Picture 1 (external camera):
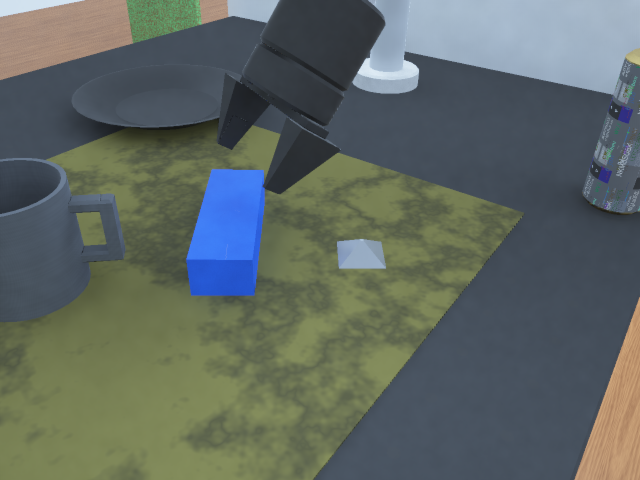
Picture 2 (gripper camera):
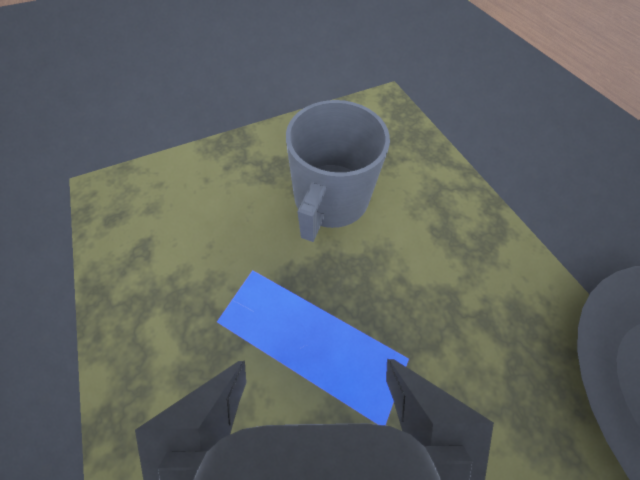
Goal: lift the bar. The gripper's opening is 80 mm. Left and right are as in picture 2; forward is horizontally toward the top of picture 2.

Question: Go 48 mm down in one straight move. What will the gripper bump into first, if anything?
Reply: The bar
